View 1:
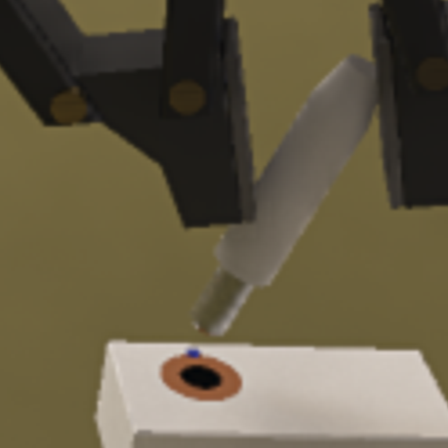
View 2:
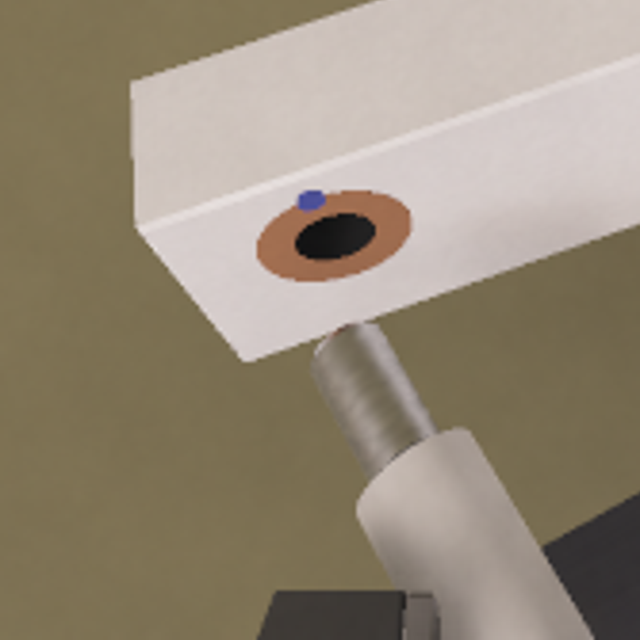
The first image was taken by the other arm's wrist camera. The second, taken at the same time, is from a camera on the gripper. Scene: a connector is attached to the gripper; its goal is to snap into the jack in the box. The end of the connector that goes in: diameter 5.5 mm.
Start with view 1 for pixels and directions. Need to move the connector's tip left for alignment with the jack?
No

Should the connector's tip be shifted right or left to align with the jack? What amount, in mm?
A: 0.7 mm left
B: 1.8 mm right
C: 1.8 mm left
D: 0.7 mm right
D

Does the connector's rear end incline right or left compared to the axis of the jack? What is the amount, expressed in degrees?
Right, 19.3°
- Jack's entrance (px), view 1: (201, 377)
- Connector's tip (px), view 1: (205, 325)
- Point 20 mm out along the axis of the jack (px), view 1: (223, 251)
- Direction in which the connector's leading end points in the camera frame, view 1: [-0.45, 0.82, 0.36]
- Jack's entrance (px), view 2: (335, 237)
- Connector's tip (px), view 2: (340, 341)
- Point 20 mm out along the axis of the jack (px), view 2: (373, 506)
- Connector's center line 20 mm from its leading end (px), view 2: (485, 598)
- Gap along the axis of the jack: 8.2 mm
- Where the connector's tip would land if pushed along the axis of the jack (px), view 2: (326, 239)
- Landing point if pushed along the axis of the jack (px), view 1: (196, 376)
